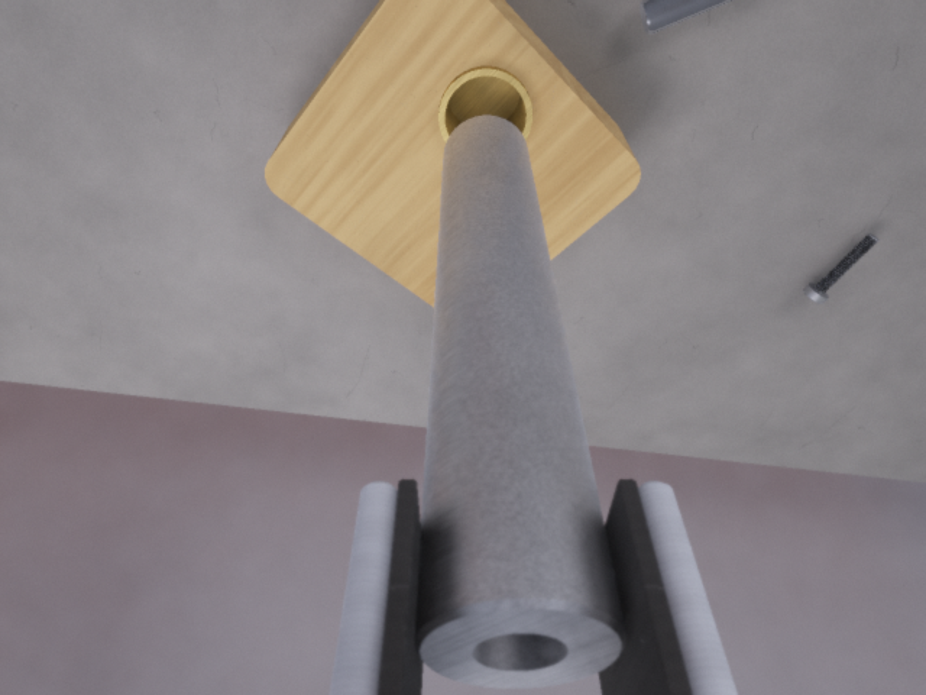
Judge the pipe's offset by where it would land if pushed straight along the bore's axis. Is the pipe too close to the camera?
Yes.
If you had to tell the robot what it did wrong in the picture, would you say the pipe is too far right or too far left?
I'd say it's too far left.
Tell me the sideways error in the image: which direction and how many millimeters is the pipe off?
Left, 0.7 mm
